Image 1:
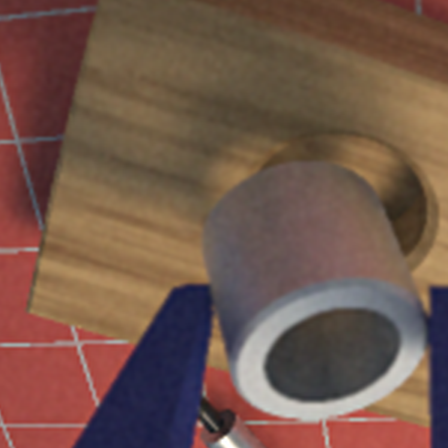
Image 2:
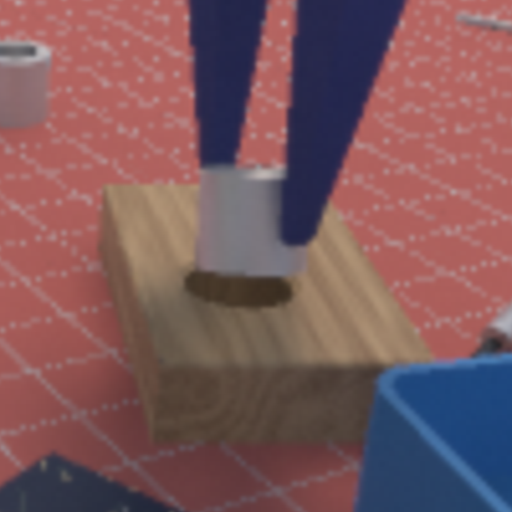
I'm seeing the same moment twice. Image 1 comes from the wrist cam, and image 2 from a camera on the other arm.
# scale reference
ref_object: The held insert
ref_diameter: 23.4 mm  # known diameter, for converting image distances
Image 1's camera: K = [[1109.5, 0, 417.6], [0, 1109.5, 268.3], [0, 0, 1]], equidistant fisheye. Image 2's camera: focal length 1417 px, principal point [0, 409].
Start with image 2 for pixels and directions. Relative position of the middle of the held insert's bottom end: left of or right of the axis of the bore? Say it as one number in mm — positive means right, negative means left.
1.9
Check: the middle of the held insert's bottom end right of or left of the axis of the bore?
Right
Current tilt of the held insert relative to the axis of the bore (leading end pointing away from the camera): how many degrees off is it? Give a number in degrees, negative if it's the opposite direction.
-17
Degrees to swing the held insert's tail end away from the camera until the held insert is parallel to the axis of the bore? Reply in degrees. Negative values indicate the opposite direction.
-17
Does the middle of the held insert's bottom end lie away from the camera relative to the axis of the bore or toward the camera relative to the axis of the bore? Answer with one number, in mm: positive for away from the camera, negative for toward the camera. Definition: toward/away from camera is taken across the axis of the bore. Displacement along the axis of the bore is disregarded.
-5.0
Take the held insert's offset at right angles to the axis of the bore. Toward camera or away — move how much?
5.0 mm away from the camera.
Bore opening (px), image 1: [336, 218]
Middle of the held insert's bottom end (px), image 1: [293, 234]
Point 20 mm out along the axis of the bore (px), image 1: [328, 319]
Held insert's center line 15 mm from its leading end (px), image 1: [320, 320]
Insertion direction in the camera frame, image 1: [-0.01, -0.62, 0.78]
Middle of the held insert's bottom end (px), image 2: [249, 268]
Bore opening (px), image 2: [239, 280]
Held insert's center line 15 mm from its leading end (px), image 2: [254, 197]
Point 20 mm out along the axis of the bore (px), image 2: [250, 194]
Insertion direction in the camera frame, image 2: [-0.03, 0.86, 0.52]
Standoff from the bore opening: 5.5 mm
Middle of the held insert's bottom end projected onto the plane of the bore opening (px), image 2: [246, 291]
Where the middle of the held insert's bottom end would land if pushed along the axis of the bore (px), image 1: [296, 209]
